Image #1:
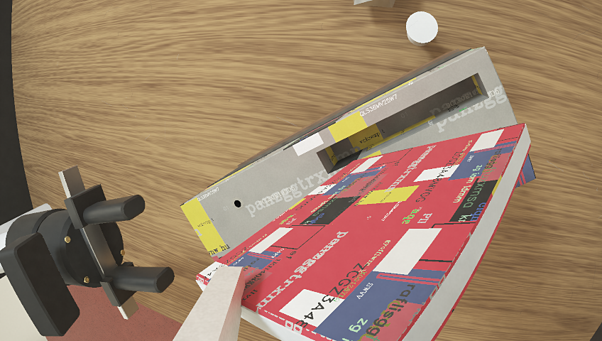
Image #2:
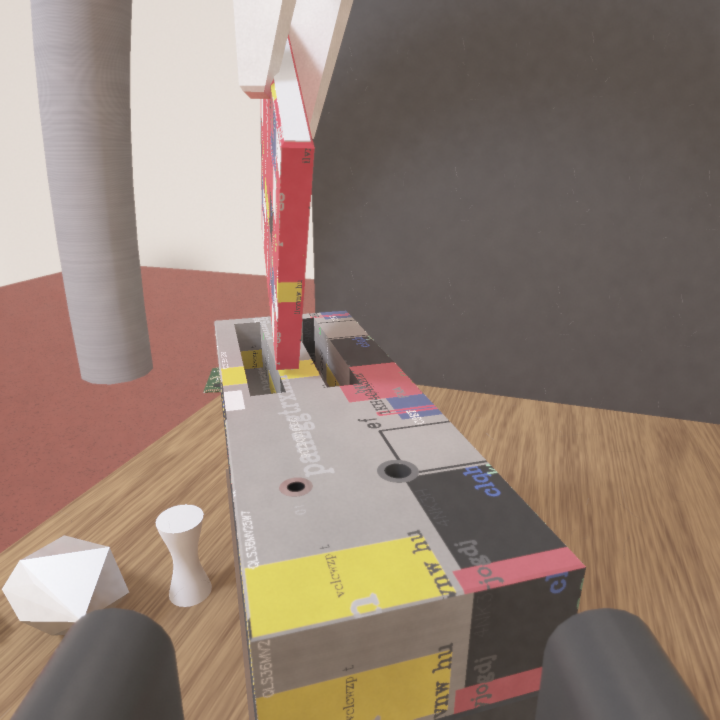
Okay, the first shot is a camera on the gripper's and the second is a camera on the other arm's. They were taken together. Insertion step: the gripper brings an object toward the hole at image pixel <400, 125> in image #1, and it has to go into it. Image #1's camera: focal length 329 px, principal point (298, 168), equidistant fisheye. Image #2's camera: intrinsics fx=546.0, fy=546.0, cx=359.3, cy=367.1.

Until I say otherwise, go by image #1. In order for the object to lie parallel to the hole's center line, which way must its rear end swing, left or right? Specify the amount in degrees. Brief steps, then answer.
Leading end at (430, 152)
50 mm back along its center line: (357, 226)
If it were straight, that would be at (441, 204)
The difference has a component of 80.3 px left
At about 3.65 px/mm, that's 80.3 / 3.65 = 22.0 mm
Its rear end leans asin(22.0 / 50) = 26° that way, so its leading end points right
So: right, 26°
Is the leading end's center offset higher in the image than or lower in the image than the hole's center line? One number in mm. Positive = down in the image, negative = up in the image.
5.7
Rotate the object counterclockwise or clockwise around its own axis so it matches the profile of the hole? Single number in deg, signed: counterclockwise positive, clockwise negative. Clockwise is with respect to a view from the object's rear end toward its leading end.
4
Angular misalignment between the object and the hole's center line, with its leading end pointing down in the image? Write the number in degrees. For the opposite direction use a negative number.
-15
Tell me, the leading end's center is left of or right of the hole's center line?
right
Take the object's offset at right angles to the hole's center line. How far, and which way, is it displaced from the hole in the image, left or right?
13.0 mm right
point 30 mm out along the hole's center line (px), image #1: (398, 140)
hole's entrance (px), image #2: (255, 352)
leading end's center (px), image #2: (278, 294)
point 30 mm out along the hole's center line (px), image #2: (250, 280)
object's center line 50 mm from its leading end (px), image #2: (280, 188)
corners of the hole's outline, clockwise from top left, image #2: (234, 324), (259, 321), (286, 392), (250, 396)
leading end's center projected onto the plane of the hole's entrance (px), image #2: (281, 343)
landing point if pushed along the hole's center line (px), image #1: (427, 140)
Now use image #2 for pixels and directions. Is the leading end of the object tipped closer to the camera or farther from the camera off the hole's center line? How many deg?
farther, 30°
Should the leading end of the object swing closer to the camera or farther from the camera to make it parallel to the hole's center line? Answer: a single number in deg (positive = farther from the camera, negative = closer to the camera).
-30
